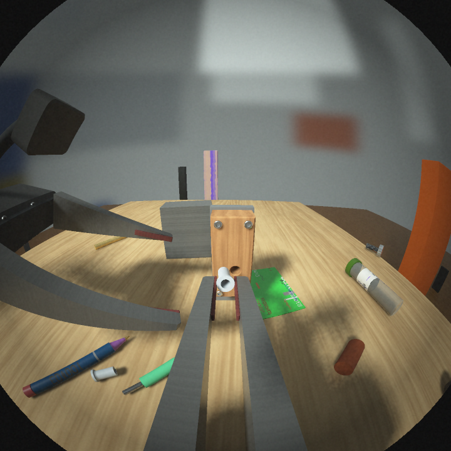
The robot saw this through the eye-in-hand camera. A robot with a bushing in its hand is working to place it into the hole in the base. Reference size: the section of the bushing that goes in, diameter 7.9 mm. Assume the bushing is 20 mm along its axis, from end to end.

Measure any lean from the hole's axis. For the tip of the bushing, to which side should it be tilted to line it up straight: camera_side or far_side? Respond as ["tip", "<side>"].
["tip", "camera_side"]

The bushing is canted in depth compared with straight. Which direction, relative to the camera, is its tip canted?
Away from the camera

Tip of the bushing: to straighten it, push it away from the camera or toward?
Toward

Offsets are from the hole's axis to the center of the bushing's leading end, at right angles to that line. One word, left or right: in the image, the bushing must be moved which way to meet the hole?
right

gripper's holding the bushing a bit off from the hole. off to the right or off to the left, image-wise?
to the left

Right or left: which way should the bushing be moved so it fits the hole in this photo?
right

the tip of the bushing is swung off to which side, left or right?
left

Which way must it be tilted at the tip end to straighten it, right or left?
right

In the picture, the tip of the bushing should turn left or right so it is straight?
right

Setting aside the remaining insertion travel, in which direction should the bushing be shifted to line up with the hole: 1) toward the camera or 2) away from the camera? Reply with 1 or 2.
2

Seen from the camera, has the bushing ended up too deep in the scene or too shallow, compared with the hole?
Too shallow

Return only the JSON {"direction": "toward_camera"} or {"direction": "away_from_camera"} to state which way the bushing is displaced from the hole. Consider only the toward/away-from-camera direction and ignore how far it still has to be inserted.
{"direction": "toward_camera"}
